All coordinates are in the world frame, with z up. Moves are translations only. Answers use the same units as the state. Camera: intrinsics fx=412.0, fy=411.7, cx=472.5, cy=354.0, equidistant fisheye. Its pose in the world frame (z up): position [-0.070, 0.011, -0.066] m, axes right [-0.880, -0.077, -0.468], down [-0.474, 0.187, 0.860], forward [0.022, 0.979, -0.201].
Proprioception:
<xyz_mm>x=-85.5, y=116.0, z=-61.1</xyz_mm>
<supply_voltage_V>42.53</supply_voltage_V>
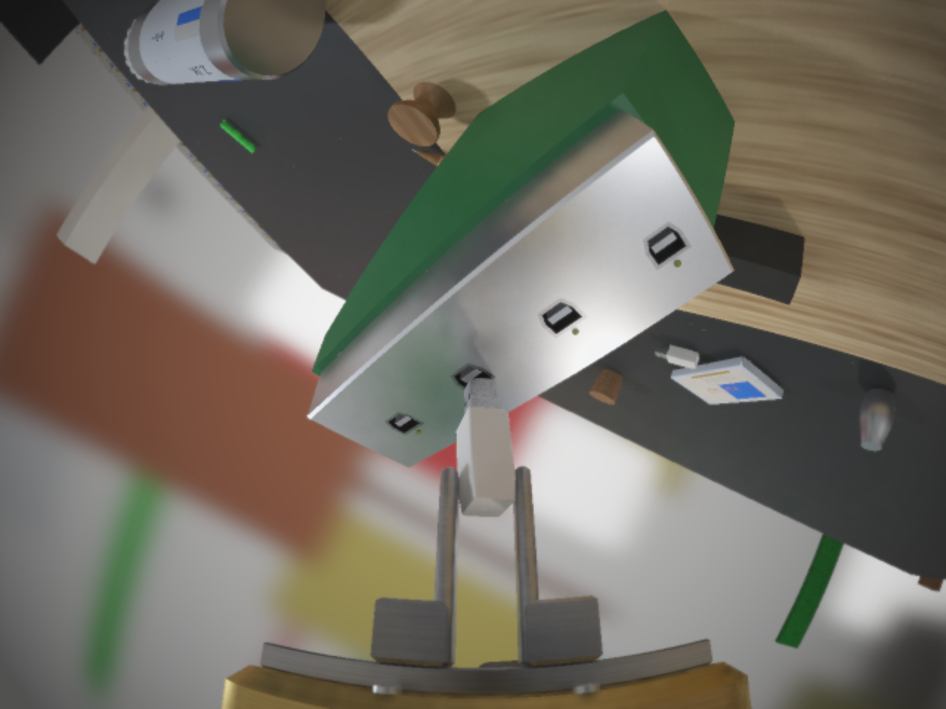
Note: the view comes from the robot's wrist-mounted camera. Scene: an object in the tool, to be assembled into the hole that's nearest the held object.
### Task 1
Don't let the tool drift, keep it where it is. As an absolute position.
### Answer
x=-85.5, y=116.0, z=-61.1
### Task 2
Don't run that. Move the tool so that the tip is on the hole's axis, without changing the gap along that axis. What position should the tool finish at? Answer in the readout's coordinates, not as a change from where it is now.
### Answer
x=-82.7, y=114.0, z=-61.3
